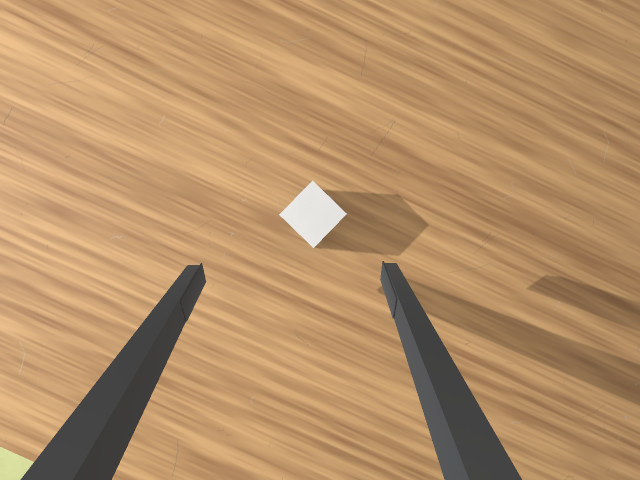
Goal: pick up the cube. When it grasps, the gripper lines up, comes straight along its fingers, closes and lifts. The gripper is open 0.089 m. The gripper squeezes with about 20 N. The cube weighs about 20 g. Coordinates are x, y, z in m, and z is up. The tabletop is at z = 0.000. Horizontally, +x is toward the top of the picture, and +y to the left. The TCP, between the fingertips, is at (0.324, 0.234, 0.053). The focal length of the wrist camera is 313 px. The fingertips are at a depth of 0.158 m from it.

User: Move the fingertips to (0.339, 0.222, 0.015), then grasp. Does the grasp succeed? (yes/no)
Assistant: no
